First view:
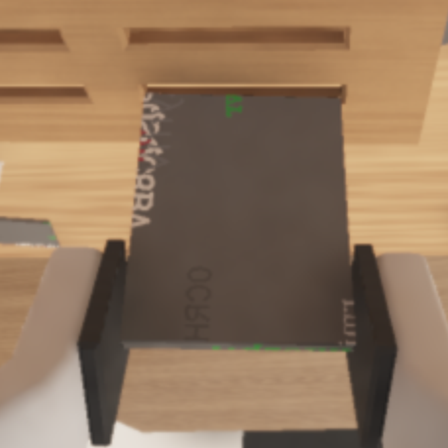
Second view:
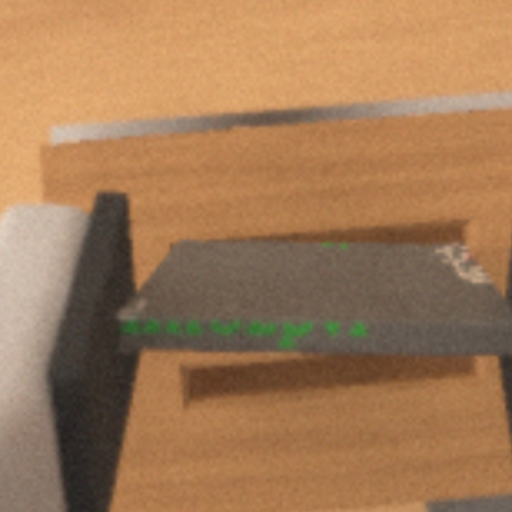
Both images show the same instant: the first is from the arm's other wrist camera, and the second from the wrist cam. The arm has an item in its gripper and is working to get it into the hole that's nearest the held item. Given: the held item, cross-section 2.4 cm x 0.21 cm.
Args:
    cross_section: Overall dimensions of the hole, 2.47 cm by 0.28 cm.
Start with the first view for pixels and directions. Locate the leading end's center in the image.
[242, 99]
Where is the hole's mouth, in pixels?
[241, 94]
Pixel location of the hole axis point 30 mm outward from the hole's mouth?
[224, 325]
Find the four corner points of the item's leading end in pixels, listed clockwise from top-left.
[144, 92], [340, 96], [338, 107], [146, 102]
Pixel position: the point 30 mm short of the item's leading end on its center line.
[238, 328]
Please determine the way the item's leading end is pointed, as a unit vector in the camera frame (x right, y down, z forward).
[0.00, -0.87, 0.49]
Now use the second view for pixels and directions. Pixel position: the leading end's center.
[322, 254]
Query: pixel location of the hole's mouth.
[324, 254]
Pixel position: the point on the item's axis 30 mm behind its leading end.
[320, 329]
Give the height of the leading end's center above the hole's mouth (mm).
0.7 mm
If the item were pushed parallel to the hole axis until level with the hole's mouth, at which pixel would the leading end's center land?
[321, 253]
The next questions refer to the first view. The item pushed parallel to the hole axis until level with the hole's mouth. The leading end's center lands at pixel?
[243, 95]
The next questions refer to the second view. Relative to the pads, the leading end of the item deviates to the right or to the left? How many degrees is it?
0°
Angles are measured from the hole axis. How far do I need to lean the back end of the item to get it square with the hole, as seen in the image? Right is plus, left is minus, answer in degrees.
3°
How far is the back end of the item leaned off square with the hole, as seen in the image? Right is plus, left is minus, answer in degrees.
-3°
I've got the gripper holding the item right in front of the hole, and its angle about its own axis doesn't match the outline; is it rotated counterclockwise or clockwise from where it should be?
It's rotated 5° clockwise from where it should be.
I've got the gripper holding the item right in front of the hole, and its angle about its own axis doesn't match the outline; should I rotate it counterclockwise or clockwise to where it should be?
Rotate it 5° counterclockwise.
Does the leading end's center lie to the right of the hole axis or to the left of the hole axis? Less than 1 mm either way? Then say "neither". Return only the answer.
neither
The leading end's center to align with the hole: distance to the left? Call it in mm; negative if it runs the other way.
-0.3
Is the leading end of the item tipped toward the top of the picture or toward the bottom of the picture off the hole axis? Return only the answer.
Up
